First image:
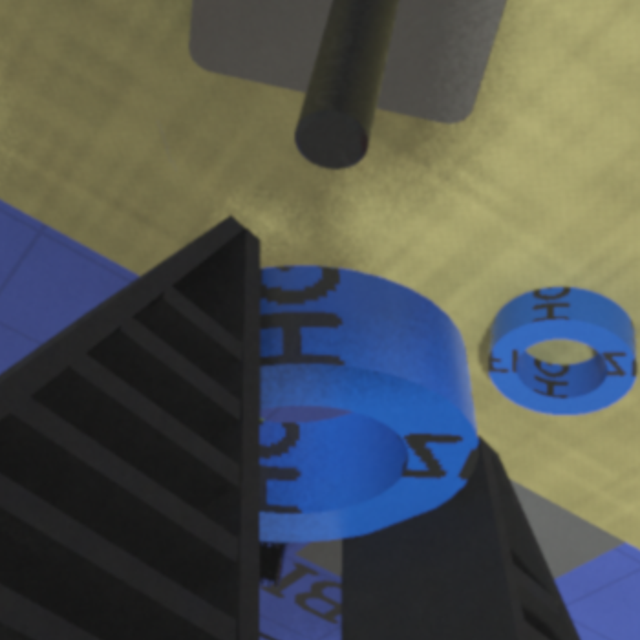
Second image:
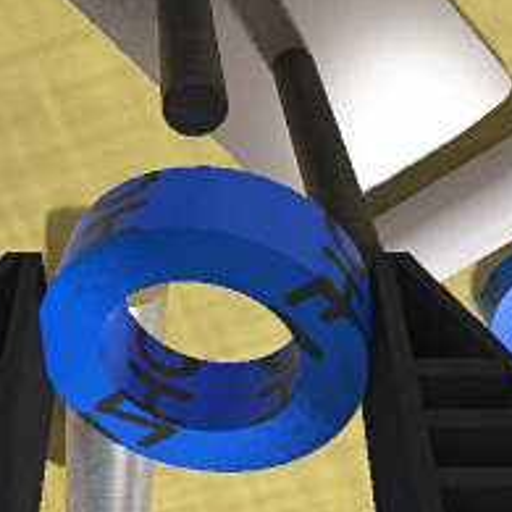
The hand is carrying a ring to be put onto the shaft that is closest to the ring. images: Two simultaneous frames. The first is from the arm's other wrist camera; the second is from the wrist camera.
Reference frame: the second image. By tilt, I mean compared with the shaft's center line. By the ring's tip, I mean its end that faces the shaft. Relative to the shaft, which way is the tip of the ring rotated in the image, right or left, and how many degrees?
Right, 13 degrees
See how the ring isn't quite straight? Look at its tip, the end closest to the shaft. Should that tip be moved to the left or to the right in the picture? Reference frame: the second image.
Left
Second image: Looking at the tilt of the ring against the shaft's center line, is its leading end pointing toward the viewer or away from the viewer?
toward
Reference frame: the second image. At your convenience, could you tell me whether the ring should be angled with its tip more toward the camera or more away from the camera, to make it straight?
Away
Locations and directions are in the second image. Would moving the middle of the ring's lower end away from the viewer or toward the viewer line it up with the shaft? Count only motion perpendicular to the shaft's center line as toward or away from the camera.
toward
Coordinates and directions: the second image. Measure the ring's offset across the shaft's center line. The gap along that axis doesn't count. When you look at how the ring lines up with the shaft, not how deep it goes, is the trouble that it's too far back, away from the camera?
Yes
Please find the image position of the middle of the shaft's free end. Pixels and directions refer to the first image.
(330, 144)
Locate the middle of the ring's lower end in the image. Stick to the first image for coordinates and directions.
(295, 368)
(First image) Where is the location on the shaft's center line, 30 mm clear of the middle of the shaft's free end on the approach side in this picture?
(275, 365)
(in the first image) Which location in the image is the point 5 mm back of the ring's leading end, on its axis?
(296, 421)
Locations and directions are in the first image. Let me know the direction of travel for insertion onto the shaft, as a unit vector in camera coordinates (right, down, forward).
[0.17, -0.70, 0.69]
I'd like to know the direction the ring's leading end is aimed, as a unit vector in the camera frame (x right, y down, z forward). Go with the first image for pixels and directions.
[-0.03, -0.79, 0.61]
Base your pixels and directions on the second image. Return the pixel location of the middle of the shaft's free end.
(195, 109)
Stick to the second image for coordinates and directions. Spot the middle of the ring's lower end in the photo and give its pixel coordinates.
(215, 293)
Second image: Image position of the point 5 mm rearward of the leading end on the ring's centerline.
(206, 330)
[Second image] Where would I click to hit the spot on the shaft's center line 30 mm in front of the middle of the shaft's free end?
(212, 258)
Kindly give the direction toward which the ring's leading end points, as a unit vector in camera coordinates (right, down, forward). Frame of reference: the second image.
[0.15, -0.59, 0.79]
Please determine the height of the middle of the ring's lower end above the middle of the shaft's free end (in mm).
32
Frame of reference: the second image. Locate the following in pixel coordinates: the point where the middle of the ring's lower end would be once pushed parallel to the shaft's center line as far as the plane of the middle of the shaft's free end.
(196, 130)
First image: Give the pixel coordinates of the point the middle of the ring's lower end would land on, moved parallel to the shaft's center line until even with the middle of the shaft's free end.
(350, 132)
